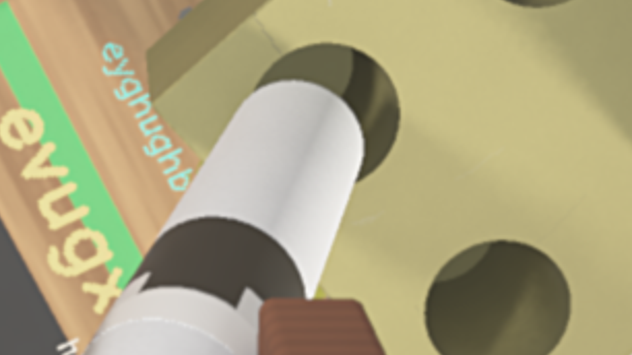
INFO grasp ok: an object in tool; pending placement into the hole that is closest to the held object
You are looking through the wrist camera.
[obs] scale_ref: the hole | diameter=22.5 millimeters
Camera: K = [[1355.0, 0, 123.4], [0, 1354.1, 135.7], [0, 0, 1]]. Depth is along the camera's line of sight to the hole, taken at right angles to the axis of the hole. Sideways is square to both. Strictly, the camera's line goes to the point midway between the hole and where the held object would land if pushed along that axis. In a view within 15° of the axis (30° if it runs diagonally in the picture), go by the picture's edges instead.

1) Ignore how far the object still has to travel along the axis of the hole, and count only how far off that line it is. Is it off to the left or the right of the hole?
left

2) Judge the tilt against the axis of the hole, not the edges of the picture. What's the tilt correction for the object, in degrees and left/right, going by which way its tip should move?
18° left
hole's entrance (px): (324, 117)
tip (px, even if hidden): (296, 141)
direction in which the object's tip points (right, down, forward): [0.29, -0.35, 0.89]
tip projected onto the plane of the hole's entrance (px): (293, 134)
